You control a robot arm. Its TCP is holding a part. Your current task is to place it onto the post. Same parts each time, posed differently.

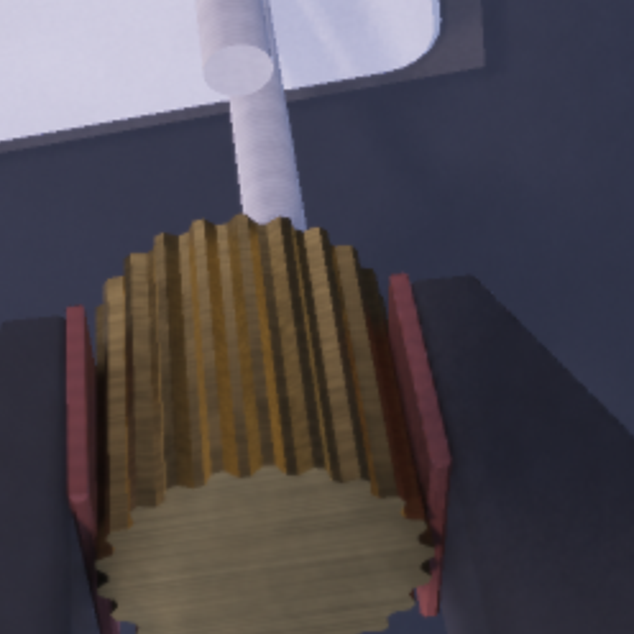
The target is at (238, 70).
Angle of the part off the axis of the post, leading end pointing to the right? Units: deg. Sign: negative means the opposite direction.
1
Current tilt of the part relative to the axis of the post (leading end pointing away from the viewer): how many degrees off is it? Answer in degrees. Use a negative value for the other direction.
6
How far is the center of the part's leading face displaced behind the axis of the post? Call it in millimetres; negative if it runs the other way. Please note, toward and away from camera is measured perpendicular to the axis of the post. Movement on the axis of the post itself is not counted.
2.9
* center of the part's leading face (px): (239, 319)
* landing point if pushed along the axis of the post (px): (214, 100)

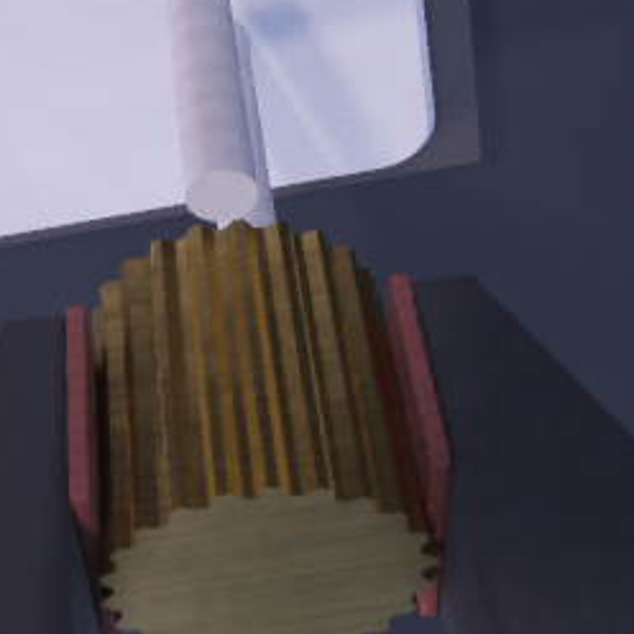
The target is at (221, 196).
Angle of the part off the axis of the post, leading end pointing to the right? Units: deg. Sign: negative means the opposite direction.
0
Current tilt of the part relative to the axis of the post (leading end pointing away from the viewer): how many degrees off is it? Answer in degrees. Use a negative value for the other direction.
0
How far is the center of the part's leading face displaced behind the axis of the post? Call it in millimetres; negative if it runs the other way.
0.0
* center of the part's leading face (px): (236, 317)
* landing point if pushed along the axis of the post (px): (221, 196)

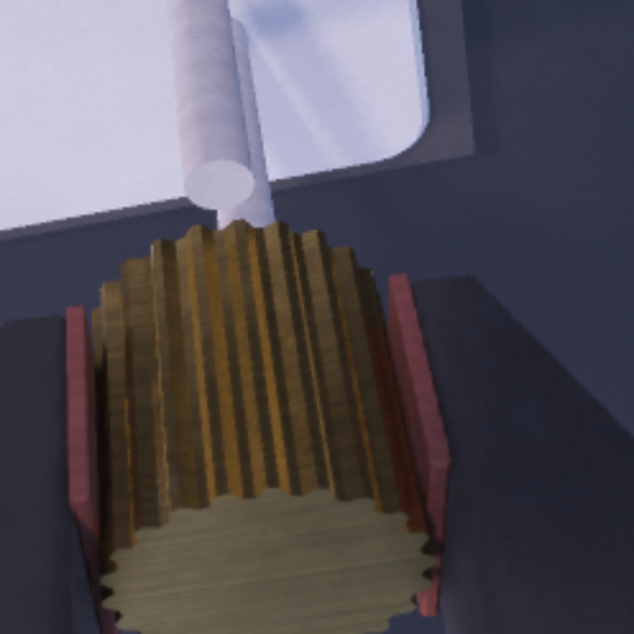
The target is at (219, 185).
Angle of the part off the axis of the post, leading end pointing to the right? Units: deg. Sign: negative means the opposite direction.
0
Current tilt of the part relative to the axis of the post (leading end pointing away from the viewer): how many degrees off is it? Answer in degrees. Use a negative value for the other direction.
0
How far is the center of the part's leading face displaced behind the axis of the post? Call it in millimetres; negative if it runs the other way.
-3.1
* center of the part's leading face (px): (236, 317)
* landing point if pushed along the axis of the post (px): (216, 156)

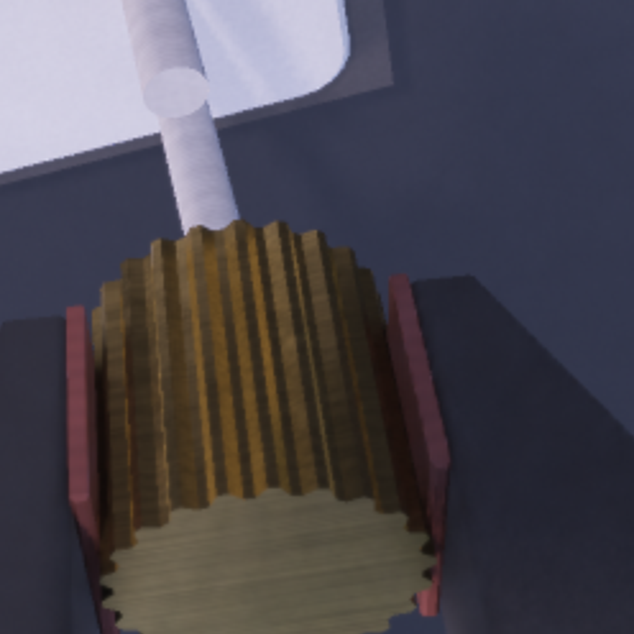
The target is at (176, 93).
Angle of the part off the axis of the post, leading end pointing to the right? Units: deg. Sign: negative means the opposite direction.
6
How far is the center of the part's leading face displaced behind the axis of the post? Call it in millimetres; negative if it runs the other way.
-1.5
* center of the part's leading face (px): (236, 317)
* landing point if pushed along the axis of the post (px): (176, 79)

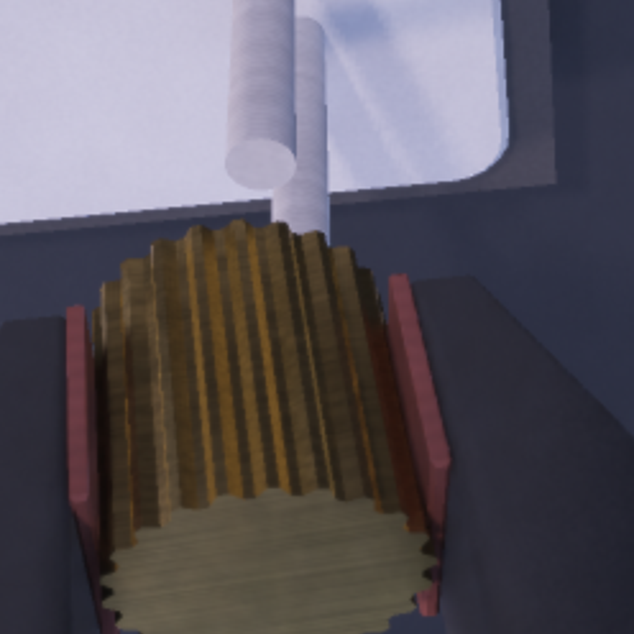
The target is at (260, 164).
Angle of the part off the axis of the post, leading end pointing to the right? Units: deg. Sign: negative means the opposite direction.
-7
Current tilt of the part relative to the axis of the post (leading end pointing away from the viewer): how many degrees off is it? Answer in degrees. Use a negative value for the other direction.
-2
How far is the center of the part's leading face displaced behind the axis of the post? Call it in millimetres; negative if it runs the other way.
-0.8
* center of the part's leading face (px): (236, 317)
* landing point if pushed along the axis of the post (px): (241, 156)

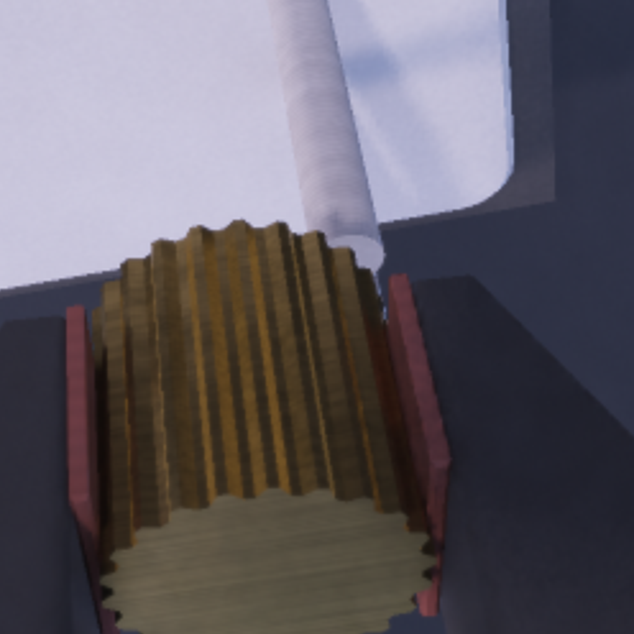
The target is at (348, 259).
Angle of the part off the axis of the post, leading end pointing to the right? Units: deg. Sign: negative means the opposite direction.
0
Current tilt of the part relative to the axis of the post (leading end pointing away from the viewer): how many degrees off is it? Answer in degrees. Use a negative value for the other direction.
0
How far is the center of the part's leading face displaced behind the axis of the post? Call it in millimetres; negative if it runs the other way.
-7.2
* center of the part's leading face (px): (236, 317)
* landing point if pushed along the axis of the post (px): (223, 213)

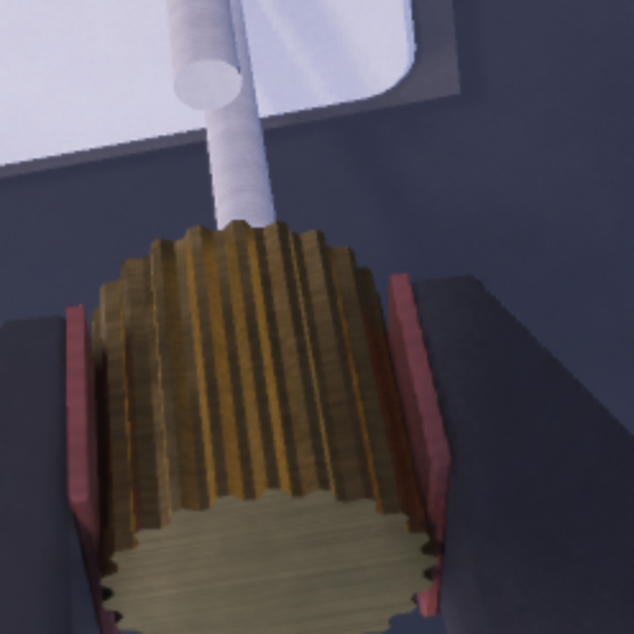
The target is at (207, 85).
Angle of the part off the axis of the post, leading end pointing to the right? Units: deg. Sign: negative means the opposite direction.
0
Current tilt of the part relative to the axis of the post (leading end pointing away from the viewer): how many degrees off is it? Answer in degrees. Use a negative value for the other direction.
0
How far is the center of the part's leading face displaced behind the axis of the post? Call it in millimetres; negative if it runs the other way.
0.1
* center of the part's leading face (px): (235, 317)
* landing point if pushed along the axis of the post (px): (207, 86)

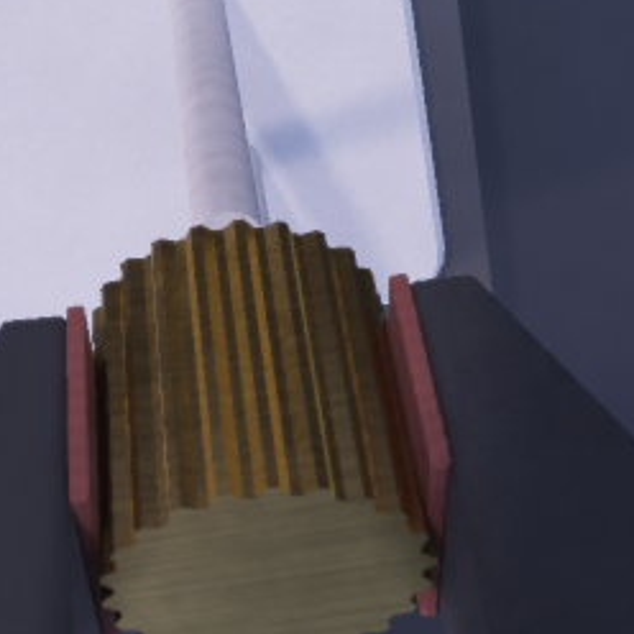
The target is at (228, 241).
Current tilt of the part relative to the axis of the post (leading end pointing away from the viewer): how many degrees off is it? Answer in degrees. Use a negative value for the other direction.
-11
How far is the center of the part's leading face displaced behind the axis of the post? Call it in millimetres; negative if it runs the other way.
-3.0
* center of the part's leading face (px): (236, 317)
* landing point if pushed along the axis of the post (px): (221, 209)
